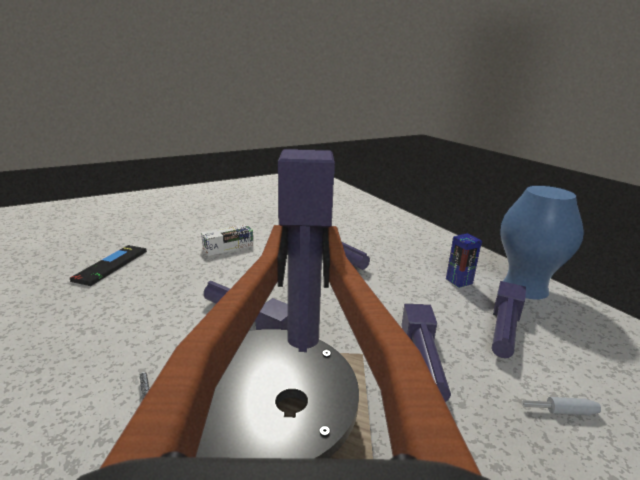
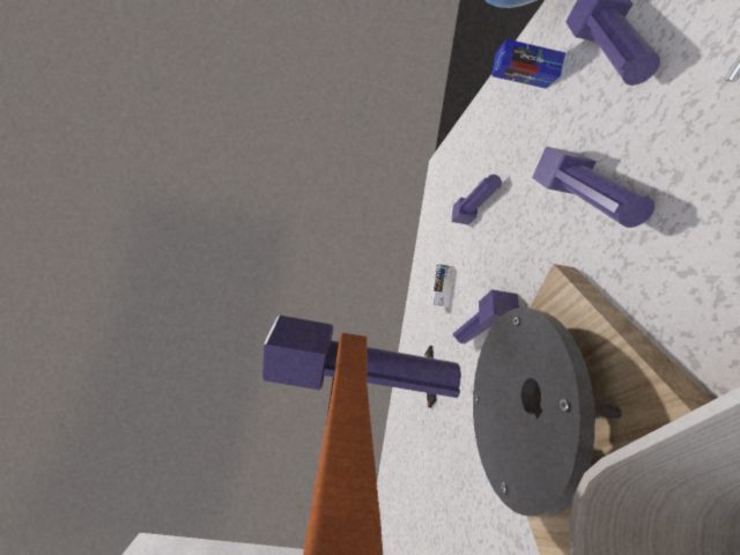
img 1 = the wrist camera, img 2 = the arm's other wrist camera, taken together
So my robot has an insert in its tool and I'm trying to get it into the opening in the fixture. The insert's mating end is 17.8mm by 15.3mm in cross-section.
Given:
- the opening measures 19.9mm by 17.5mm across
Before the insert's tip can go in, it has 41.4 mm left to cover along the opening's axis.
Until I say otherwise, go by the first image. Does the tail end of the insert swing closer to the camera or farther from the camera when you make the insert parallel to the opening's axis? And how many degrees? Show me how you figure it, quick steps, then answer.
Leading end at (303, 338)
50 mm back along its center line: (305, 243)
If it were straight, that would be at (304, 244)
The difference has a component of 1.6 px farther from the camera
At about 0.97 px/mm, that's 1.6 / 0.97 = 1.6 mm
Its tail end leans asin(1.6 / 50) = 2° that way, so its leading end points closer to the camera
Answer: 2° closer
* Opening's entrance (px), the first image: (291, 400)
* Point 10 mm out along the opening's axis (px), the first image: (291, 386)
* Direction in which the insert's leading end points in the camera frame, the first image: [-0.03, 0.92, 0.38]
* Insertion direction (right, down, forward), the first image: [-0.03, 0.91, 0.41]
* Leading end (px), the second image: (455, 378)
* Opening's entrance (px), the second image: (530, 396)
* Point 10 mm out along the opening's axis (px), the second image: (511, 393)
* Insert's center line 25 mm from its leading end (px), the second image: (404, 369)
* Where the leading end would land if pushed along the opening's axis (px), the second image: (536, 390)
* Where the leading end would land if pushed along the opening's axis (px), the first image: (302, 403)
